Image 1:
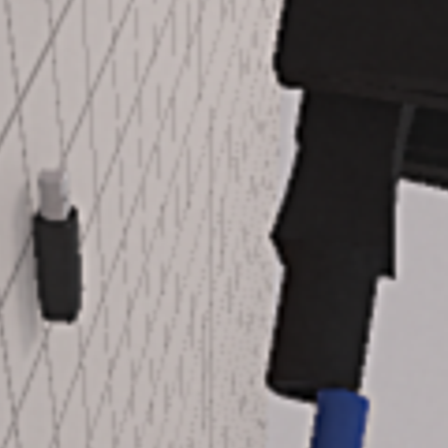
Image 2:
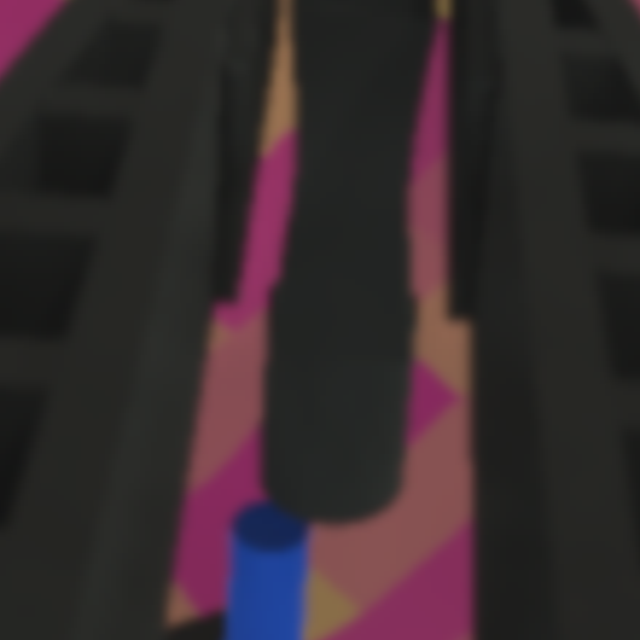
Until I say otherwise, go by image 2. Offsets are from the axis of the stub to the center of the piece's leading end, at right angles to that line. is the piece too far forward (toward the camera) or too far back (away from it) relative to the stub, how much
too far back, 3.7 mm

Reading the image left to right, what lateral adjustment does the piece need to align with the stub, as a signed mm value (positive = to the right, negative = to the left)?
-3.6 mm

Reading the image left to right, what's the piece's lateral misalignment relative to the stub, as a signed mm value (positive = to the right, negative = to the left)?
+3.6 mm
